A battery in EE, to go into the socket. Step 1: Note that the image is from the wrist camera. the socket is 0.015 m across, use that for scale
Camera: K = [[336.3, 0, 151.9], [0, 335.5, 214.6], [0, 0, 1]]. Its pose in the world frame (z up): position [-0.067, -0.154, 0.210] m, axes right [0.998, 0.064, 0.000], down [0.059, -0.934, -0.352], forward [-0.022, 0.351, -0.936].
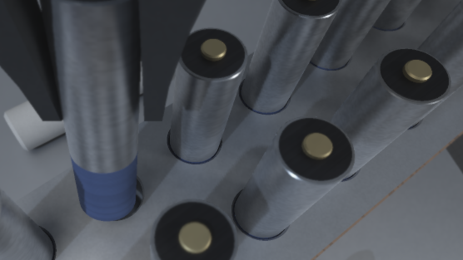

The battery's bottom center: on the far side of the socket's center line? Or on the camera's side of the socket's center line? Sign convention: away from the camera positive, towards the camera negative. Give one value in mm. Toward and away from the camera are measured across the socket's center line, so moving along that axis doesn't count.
-3

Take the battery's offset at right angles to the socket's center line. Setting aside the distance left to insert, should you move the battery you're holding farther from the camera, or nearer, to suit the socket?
Farther

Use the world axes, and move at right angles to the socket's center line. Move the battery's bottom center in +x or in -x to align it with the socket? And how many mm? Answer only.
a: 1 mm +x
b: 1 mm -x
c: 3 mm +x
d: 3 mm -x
a

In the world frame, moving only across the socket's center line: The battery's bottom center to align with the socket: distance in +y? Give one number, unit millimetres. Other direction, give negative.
3

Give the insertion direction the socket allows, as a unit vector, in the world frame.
[0.00, 0.00, -1.00]

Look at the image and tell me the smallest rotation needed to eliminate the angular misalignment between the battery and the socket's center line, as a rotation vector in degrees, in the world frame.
[13, -3, 0]

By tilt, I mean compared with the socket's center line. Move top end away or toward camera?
toward

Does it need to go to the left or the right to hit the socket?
right
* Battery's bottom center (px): [107, 198]
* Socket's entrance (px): [115, 193]
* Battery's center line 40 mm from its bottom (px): [96, 49]
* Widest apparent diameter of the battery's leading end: 56 px
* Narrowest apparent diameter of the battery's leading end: 45 px
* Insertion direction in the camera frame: [0.00, 0.35, 0.94]
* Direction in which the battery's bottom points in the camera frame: [-0.06, 0.55, 0.83]
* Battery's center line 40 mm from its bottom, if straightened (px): [73, 89]
